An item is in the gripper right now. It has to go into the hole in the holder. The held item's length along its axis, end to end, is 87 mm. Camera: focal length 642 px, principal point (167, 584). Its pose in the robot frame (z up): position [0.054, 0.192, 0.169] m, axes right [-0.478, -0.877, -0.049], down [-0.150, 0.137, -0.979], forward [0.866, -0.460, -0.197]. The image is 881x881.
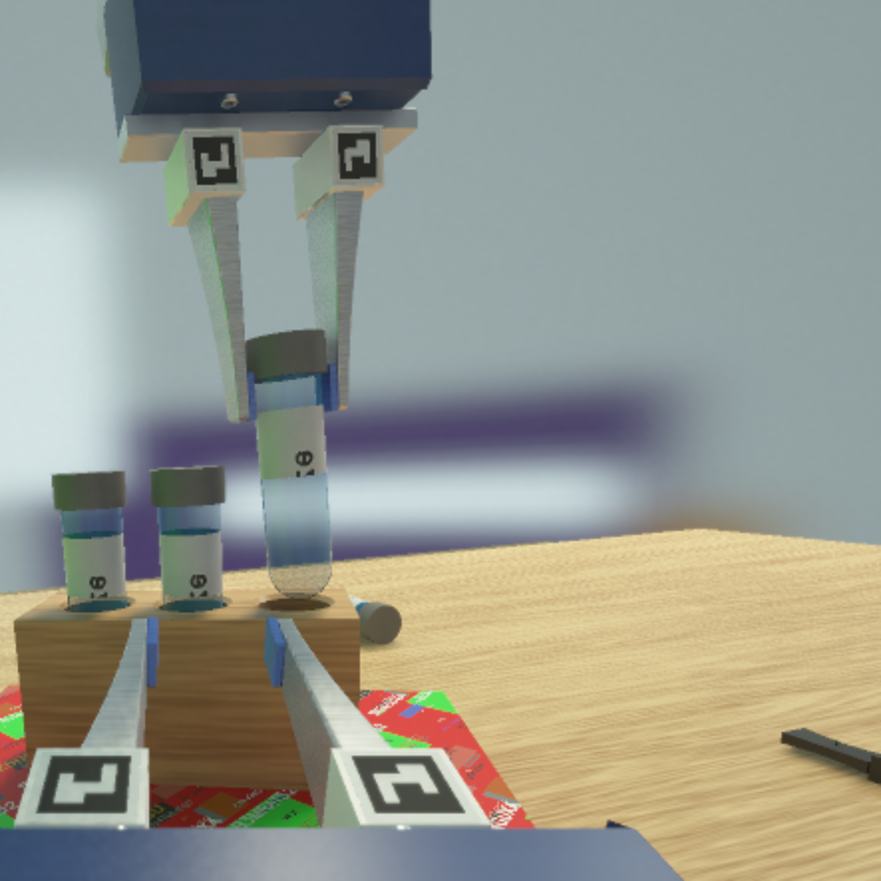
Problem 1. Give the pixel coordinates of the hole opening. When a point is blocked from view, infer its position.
(293, 601)
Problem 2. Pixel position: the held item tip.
(302, 598)
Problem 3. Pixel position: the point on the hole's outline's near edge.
(293, 610)
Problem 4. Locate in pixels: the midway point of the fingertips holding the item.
(288, 416)
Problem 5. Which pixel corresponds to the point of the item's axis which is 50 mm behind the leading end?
(291, 453)
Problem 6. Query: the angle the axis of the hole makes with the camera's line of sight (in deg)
76.8 degrees
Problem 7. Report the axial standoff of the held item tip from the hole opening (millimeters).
1.5 mm
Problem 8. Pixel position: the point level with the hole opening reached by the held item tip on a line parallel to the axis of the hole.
(302, 602)
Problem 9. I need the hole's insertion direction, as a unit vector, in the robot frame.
[0.00, 0.00, -1.00]
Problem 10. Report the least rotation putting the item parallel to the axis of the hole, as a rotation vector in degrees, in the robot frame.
[4, -1, 0]
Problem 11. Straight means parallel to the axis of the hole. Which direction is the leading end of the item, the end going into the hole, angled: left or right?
right
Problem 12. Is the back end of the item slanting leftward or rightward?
It slants leftward.
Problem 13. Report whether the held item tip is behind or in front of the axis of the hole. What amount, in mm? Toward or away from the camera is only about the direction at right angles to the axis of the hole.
Can't tell exactly from this view: somewhere between 11.0 mm in front and 2.0 mm behind. I'd look again from closer, or from another side.
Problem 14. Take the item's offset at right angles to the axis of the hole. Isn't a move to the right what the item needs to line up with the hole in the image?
No
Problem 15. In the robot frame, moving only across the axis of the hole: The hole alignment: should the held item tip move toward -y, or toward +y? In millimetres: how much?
+y, 1.8 mm
